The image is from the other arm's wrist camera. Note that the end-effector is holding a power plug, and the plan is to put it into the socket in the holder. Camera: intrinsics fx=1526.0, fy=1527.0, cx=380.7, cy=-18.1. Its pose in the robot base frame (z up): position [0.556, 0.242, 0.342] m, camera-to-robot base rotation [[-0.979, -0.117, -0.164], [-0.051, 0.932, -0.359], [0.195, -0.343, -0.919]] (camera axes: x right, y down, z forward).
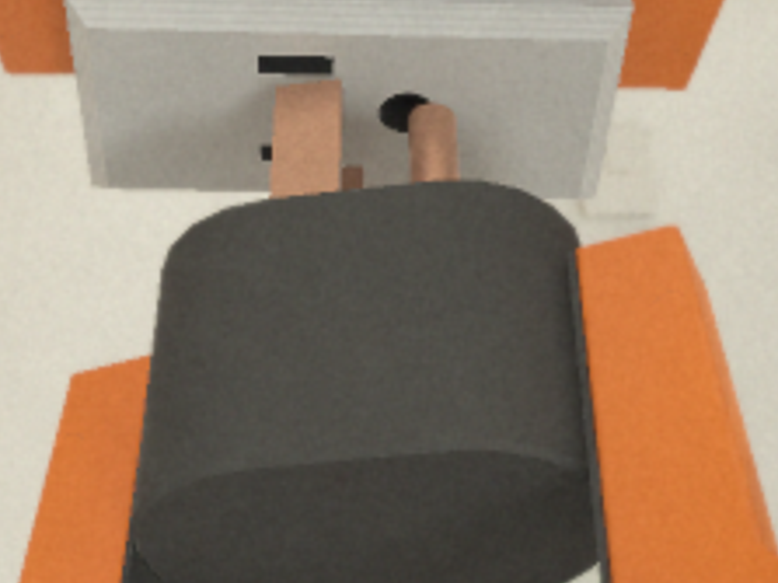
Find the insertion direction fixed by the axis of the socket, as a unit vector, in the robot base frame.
[-0.05, -0.89, -0.45]
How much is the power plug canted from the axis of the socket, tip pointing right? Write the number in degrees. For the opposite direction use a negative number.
-1
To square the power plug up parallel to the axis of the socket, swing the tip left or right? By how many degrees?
Right, 1°
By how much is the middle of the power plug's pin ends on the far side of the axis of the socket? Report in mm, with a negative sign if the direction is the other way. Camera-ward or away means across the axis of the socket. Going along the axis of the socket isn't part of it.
+0.2
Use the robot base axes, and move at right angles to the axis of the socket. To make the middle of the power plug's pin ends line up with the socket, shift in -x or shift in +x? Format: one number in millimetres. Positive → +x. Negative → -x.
+2.5
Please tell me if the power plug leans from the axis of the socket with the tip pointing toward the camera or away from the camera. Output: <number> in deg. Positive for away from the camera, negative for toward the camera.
0
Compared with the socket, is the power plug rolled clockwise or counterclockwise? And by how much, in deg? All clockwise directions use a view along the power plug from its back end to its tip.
Counterclockwise, 11°
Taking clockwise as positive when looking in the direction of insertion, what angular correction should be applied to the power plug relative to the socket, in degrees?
11°
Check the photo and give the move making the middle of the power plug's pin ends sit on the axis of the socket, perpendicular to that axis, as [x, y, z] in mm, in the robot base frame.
[2.5, 0.0, -0.3]
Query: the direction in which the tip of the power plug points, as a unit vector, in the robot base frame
[-0.03, -0.89, -0.45]
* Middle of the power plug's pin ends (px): [372, 123]
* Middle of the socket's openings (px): [347, 111]
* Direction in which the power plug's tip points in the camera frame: [-0.01, -0.68, 0.74]
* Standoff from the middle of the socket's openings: 1.3 mm
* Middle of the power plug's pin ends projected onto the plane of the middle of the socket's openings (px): [373, 113]
